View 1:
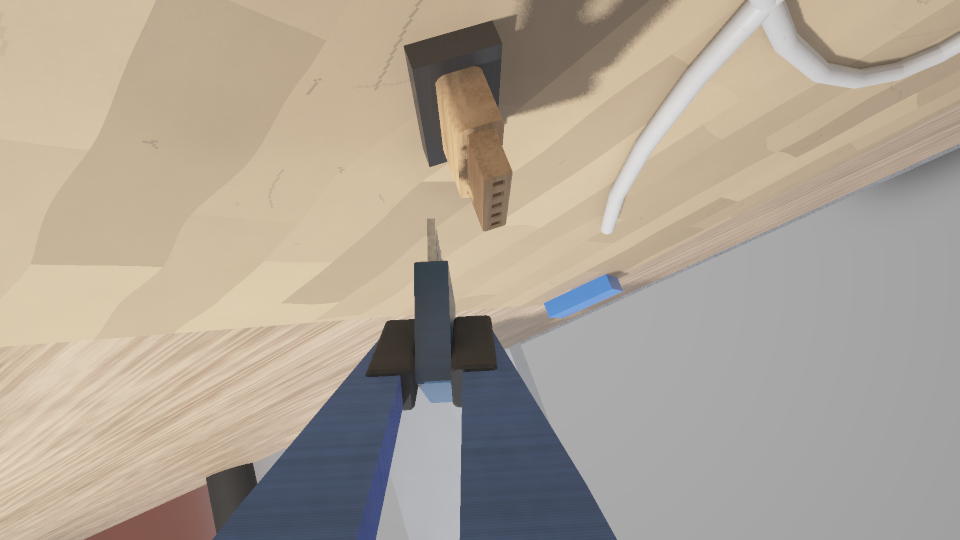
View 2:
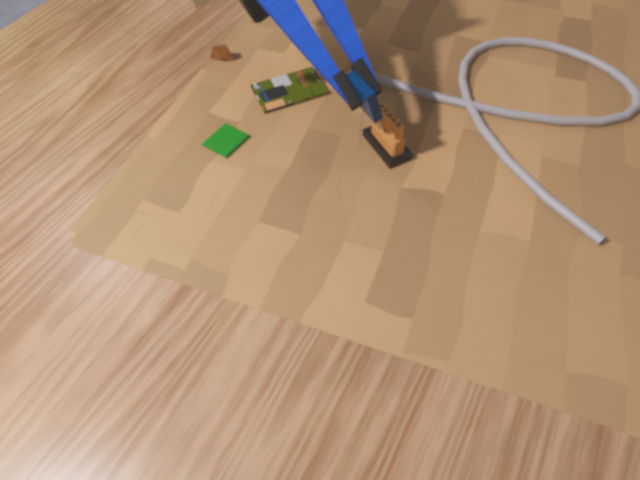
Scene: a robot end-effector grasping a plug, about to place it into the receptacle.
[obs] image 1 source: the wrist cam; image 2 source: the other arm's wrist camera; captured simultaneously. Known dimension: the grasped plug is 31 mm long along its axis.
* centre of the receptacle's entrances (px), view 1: (496, 206)
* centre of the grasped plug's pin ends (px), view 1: (435, 241)
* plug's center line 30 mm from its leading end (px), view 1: (439, 387)
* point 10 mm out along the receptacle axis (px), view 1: (513, 248)
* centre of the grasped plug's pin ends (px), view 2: (371, 119)
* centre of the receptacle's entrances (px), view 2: (390, 114)
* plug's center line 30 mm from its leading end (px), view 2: (360, 84)
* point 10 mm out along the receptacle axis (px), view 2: (391, 102)
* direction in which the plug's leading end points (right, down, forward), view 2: [0.32, 0.46, 0.83]
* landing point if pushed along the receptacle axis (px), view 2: (371, 123)
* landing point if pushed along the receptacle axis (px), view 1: (431, 228)

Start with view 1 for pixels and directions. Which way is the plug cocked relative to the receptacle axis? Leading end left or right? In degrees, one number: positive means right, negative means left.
15.9

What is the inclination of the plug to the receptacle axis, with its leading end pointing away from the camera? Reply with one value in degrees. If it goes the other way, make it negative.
5.0

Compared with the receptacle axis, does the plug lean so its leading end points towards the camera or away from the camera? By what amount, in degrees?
away, 5.0°
